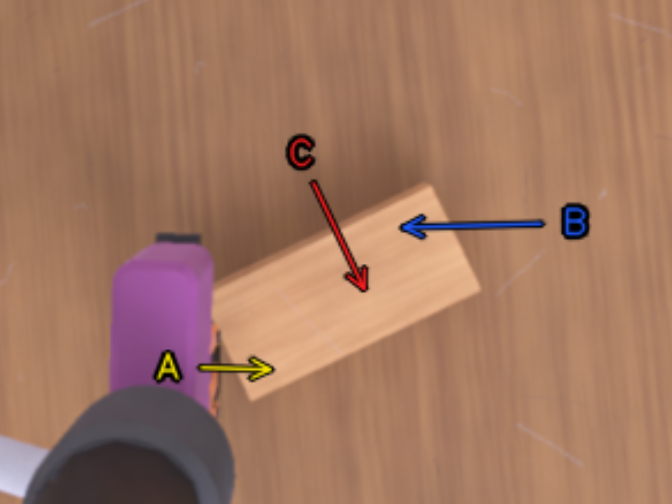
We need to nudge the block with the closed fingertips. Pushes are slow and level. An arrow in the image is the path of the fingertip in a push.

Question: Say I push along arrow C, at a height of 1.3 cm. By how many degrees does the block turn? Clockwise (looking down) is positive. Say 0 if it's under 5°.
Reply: 31
